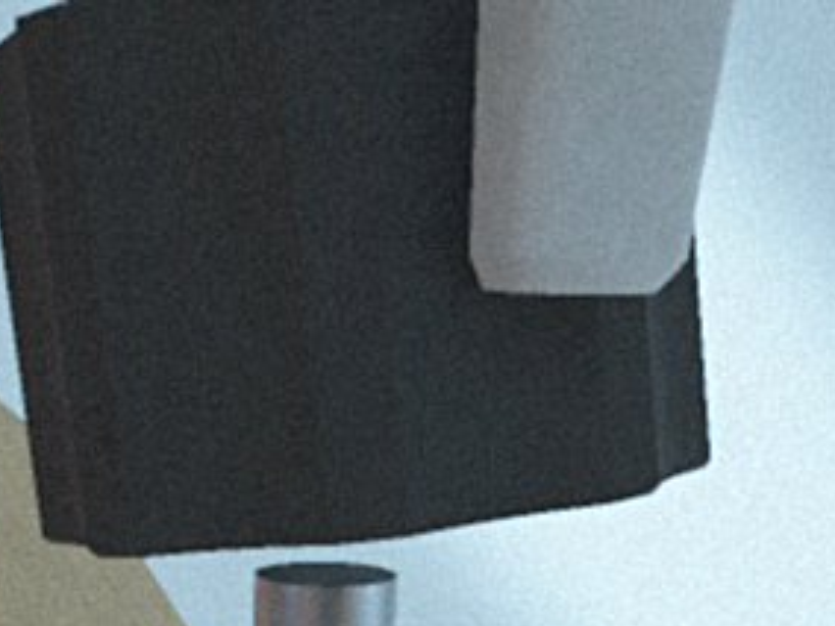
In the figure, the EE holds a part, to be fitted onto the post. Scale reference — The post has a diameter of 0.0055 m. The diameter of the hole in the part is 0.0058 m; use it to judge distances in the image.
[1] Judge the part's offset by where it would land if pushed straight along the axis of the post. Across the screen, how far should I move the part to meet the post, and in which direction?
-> 1.8 mm to the left

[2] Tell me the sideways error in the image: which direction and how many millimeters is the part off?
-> Right, 1.8 mm

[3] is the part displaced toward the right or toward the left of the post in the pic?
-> toward the right

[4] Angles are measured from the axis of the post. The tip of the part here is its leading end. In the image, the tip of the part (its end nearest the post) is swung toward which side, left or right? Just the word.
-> right

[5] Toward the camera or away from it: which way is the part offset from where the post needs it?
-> Away

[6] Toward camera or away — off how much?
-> 5.3 mm away from the camera.

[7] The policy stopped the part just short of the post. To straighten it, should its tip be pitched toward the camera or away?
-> Its tip should be pitched away from the camera.
